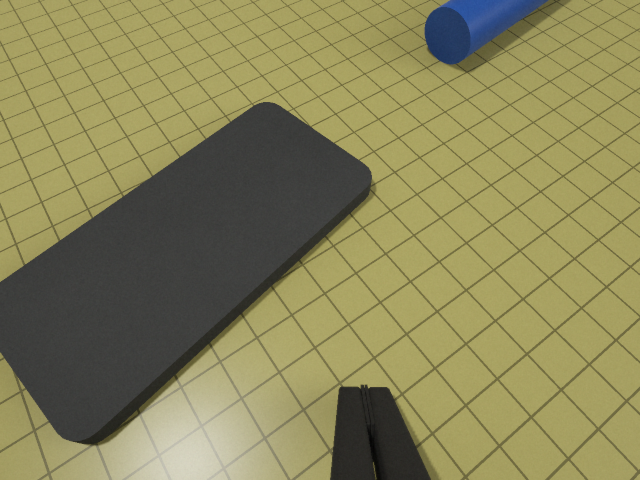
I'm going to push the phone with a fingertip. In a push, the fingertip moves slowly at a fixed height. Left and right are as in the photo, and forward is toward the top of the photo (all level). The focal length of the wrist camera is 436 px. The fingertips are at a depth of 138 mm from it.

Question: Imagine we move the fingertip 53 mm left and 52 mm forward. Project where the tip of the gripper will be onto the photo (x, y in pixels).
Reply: (216, 257)

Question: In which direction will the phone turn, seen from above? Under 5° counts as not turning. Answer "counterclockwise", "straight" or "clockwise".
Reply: straight
